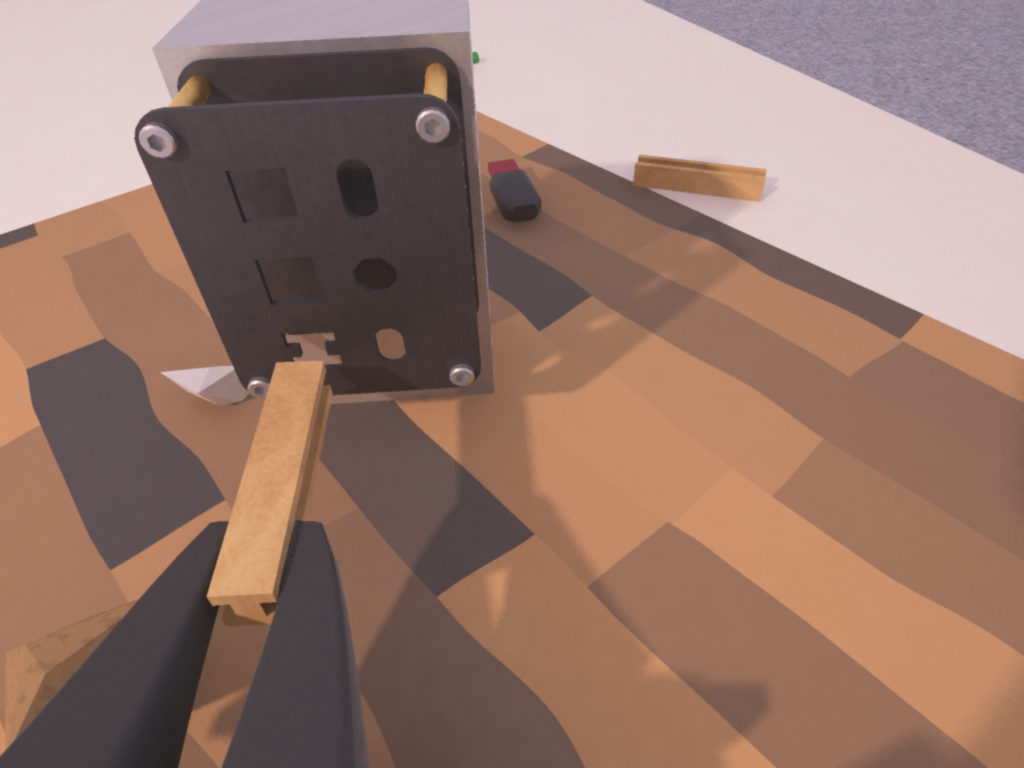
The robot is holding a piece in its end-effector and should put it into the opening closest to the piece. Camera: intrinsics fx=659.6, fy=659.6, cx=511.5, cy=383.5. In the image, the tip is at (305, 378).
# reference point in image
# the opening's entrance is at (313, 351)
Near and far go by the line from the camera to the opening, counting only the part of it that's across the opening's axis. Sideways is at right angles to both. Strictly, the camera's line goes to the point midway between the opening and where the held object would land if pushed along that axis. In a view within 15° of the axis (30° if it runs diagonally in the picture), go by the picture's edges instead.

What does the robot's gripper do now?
It's lined up and straight, so guide it straight in.
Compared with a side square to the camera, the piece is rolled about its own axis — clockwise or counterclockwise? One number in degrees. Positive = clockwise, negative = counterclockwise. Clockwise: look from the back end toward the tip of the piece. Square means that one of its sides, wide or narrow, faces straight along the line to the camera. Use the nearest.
-22
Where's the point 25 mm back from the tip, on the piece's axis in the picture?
(286, 454)
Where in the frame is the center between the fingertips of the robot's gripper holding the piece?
(270, 528)
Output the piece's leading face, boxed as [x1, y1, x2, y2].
[278, 360, 331, 395]
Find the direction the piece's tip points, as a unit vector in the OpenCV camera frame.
[-0.06, -0.69, 0.72]
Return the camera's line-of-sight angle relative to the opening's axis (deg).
43
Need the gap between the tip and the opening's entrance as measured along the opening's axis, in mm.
10.8
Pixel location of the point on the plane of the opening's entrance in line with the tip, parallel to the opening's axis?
(311, 350)
